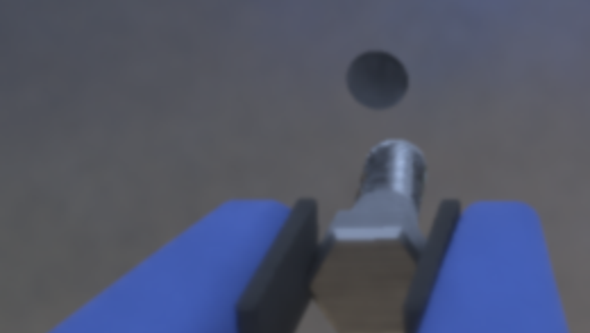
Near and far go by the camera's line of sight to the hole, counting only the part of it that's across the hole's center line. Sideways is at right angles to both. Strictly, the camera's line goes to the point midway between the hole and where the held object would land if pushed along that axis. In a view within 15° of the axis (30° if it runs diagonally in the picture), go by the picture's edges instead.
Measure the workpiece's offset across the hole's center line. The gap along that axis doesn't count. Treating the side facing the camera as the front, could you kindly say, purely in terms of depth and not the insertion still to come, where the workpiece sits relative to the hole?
Behind it

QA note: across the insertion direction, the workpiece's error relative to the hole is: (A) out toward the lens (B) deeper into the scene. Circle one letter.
B

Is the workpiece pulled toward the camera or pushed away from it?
pushed

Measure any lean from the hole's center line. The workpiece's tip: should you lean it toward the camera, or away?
toward

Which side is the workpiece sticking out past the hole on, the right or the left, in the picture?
right

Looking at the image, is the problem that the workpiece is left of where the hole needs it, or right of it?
It's right of it.

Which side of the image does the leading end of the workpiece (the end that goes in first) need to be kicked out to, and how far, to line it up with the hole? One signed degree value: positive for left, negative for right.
-4°

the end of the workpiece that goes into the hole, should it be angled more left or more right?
right
